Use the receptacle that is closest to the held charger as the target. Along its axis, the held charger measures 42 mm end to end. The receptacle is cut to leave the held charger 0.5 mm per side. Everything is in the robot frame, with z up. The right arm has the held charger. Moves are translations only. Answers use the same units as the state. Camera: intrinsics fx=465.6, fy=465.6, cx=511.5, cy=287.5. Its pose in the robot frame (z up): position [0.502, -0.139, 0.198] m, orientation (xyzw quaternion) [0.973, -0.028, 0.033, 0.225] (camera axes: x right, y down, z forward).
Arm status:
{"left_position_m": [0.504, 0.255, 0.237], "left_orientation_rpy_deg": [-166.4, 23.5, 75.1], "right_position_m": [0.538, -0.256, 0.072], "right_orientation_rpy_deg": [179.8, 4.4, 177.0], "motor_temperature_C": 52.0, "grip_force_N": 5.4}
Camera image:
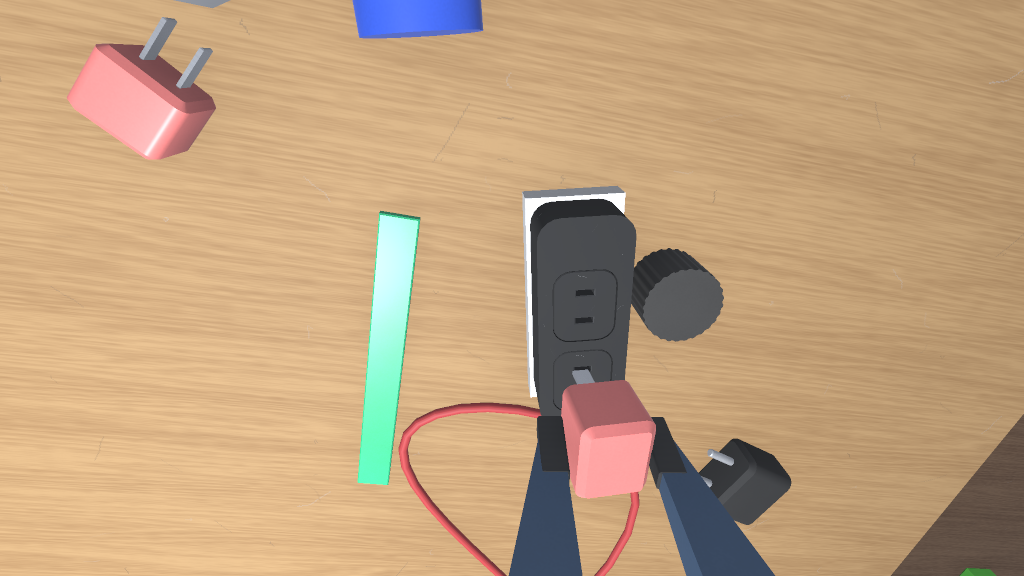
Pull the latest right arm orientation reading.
[179.8, 4.4, 177.0]
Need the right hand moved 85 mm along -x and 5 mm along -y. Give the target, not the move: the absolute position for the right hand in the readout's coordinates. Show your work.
Now at [0.538, -0.256, 0.072]
Move by [-0.085, -0.005, 0.000]
x: 0.538 - 0.085 = 0.453
y: -0.256 - 0.005 = -0.261
z: 0.072 + 0.000 = 0.072
So: [0.453, -0.261, 0.072]
